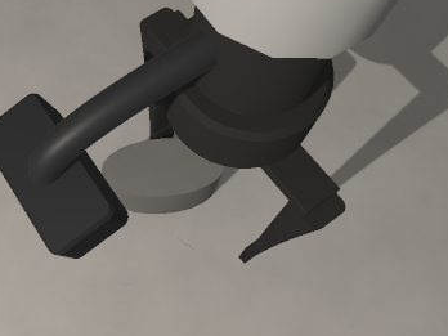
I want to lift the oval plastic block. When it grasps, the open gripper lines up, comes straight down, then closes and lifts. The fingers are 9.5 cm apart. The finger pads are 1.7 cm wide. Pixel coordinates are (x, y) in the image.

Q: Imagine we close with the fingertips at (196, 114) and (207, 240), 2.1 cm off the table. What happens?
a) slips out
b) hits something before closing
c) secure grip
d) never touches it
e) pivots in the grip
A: c
